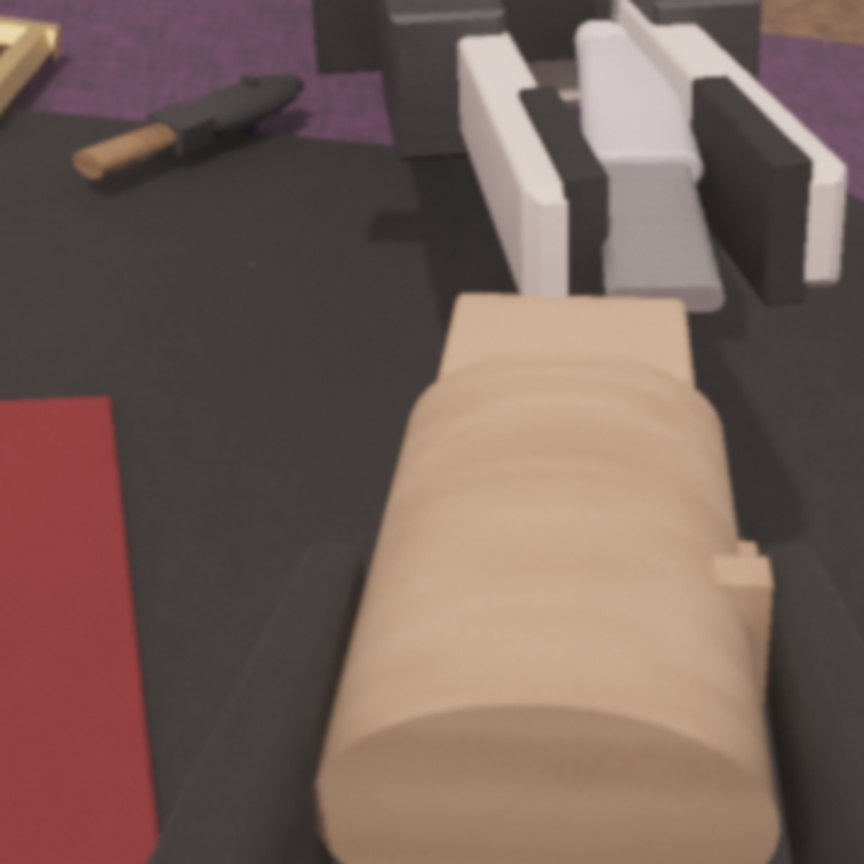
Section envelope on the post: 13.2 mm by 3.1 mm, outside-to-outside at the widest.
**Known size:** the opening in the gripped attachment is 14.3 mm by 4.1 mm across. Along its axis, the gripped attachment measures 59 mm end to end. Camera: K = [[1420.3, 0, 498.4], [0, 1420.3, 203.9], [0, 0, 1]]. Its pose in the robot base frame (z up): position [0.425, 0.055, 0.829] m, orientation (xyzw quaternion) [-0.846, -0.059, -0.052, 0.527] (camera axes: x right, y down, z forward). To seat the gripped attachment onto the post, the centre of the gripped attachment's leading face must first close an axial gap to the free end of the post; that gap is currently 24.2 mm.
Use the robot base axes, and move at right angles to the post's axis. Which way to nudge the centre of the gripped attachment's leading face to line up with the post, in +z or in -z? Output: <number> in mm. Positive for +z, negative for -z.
-4.4
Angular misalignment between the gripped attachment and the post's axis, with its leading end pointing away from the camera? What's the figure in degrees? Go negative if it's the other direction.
1
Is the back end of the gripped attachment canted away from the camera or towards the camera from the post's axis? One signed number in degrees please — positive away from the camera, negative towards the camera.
-1
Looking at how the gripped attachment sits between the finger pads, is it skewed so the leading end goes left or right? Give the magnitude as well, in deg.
2° right
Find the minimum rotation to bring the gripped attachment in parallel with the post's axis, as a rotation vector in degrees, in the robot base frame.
[1, 0, 2]
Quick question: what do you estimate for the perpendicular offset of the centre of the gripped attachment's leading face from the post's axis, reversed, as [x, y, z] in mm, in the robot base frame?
[12.0, -0.3, -4.4]
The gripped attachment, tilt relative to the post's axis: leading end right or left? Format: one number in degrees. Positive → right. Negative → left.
2
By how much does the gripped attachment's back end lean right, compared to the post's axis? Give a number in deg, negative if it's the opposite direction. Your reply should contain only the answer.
-2
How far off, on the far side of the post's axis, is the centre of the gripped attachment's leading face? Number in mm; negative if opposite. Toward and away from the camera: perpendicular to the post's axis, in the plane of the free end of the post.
-7.5
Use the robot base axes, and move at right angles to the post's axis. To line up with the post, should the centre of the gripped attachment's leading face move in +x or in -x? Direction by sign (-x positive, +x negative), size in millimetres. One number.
-12.0
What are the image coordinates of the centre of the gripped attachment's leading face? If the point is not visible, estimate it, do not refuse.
[569, 349]
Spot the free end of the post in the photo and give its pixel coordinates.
[665, 299]
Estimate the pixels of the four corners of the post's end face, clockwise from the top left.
[607, 286], [723, 286], [722, 311], [607, 311]
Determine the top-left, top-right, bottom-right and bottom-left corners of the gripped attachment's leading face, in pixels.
[457, 292], [684, 298], [679, 405], [458, 398]
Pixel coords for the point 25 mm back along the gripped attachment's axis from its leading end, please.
[561, 492]
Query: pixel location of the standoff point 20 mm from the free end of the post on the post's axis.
[679, 386]
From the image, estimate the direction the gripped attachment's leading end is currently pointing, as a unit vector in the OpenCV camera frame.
[0.07, -0.36, 0.93]
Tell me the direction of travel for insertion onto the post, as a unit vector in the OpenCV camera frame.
[0.03, -0.37, 0.93]
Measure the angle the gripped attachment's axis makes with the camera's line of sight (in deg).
27
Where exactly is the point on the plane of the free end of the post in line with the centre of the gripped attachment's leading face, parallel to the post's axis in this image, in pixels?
[567, 247]
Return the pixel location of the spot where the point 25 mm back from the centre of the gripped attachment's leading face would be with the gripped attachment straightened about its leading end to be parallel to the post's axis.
[573, 497]
